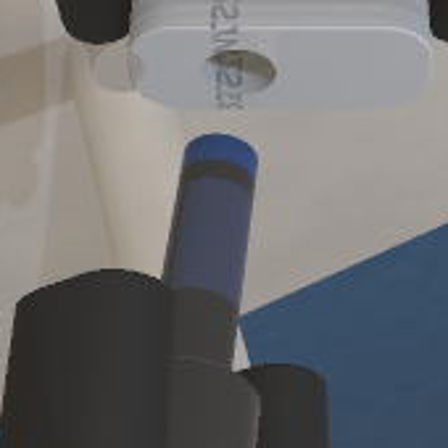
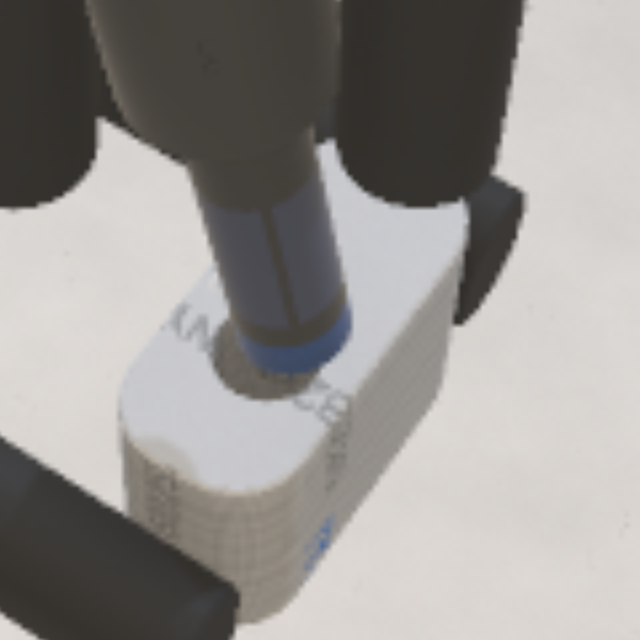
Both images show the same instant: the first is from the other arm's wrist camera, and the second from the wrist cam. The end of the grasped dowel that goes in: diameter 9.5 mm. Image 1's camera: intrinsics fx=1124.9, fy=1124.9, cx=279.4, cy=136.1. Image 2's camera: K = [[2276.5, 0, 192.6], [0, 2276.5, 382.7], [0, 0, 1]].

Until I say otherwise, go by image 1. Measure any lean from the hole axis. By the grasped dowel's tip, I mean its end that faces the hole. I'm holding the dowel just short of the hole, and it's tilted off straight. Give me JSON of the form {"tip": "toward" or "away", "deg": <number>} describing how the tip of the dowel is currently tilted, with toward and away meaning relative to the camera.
{"tip": "away", "deg": 8}

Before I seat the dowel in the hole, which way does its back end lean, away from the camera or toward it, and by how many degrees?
Toward the camera, by 8 degrees.

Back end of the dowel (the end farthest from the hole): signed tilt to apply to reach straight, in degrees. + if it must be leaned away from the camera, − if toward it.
8°

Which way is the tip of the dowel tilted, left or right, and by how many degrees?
Right, 5 degrees

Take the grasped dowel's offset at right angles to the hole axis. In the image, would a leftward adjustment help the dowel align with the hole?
No

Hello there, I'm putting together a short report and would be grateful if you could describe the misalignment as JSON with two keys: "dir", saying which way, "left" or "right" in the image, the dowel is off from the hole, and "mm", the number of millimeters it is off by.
{"dir": "left", "mm": 2}

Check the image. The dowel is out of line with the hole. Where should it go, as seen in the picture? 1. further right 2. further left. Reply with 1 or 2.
1

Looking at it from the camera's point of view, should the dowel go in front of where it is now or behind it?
front

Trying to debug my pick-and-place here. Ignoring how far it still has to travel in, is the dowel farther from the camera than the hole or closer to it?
Farther
